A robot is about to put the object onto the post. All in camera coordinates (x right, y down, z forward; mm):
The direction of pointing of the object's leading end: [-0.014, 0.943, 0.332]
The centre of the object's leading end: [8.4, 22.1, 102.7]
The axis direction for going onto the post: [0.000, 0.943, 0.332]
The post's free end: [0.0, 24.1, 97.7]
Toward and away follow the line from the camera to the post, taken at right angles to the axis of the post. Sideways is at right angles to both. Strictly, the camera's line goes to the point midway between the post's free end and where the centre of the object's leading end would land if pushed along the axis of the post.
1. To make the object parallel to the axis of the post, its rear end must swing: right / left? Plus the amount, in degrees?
left, 1°
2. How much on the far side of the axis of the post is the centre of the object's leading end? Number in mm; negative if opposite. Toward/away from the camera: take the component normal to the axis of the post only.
6
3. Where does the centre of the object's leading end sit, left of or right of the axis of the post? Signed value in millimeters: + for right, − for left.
8
